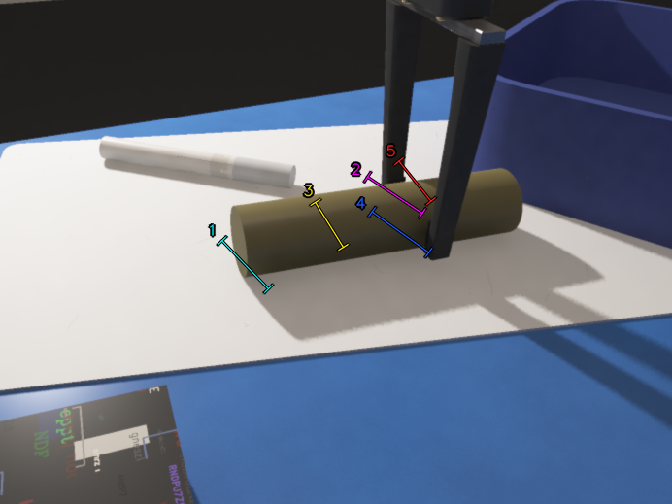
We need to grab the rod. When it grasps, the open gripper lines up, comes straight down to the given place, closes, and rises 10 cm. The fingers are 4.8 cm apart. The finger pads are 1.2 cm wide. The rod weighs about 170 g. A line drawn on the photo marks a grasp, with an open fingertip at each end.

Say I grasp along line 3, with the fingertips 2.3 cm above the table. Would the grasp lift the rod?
Yes.
